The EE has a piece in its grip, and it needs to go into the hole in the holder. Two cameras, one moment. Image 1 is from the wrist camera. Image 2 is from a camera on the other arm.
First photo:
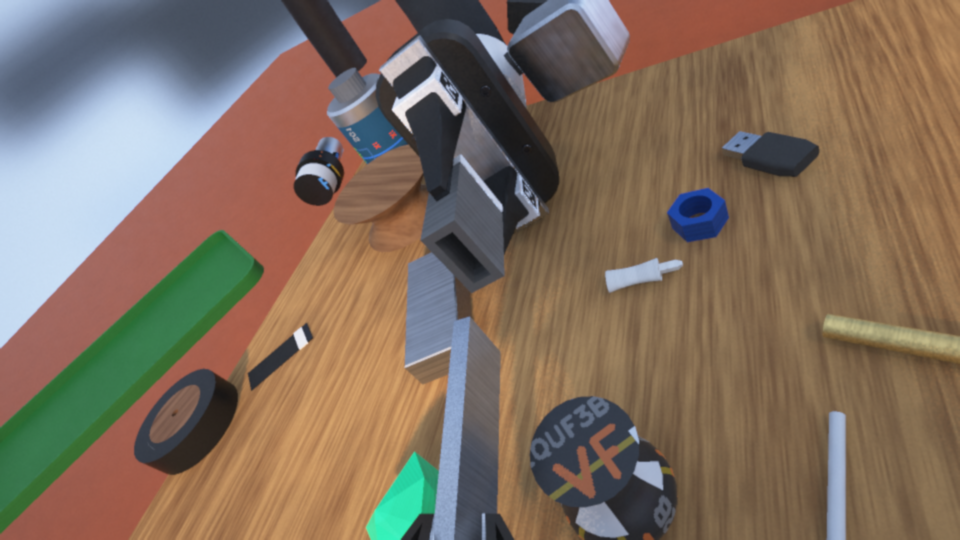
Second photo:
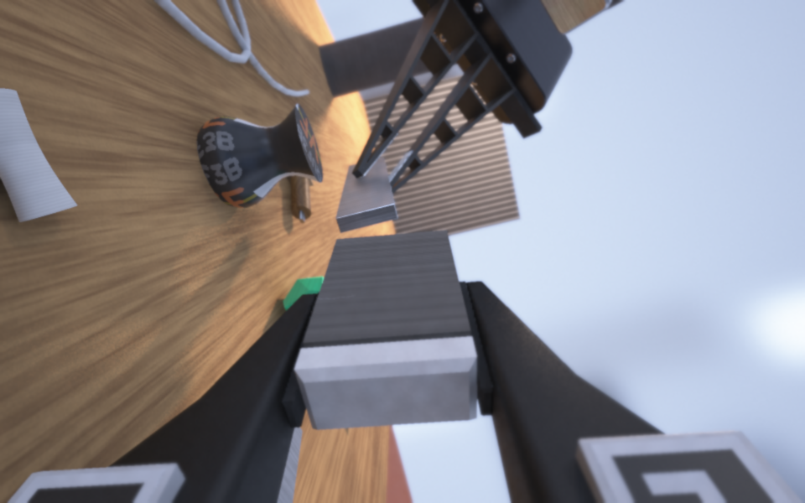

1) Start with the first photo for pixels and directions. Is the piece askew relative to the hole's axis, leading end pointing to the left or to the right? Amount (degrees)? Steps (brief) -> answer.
Leading end at (478, 336)
50 mm back along its center line: (468, 506)
If it were straight, that would be at (473, 495)
The difference has a component of 4.8 px to the left
At about 4.23 px/mm, that's 4.8 / 4.23 = 1.1 mm
Its back end leans asin(1.1 / 50) = 1° that way, so its leading end points to the right
Answer: right, 1°

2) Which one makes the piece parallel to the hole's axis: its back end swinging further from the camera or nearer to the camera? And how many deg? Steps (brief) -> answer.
Leading end at (478, 336)
50 mm back along its center line: (468, 506)
If it were straight, that would be at (473, 495)
The difference has a component of 12.9 px further from the camera
At about 2.01 px/mm, that's 12.9 / 2.01 = 6.4 mm
Its back end leans asin(6.4 / 50) = 7° that way, so its leading end points nearer to the camera
Answer: nearer, 7°

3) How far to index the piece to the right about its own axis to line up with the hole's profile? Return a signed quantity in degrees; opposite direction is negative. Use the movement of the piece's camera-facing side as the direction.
-8

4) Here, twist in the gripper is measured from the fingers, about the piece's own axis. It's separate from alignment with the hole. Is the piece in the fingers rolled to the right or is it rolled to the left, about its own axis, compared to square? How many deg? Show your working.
Across its leading end, its midline runs from (470, 338) to (485, 334)
Square in the fingers, that would run from (469, 336) to (486, 336)
So it's rolled about 28° to the left
Answer: left, 28°

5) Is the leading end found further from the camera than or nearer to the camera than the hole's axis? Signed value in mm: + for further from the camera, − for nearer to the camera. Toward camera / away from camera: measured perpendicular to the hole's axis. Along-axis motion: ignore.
7.7

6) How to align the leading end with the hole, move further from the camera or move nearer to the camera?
nearer
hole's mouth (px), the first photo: (463, 258)
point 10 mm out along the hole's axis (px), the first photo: (462, 277)
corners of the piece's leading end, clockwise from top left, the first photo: (453, 320), (470, 316), (500, 351), (485, 355)
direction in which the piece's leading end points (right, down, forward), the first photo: [0.04, -0.73, 0.68]
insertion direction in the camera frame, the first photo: [0.02, -0.64, 0.77]
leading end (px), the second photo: (367, 218)
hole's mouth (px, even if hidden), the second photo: (394, 258)
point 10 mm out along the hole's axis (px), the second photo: (394, 241)
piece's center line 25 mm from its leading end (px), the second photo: (367, 199)
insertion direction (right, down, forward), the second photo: [0.00, 0.48, -0.88]
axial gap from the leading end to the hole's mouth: 28.4 mm
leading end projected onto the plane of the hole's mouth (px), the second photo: (358, 261)
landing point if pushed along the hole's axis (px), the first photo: (479, 276)

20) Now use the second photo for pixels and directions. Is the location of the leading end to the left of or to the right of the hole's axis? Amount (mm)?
left, 9.4 mm

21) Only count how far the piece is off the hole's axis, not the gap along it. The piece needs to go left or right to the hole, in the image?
Right
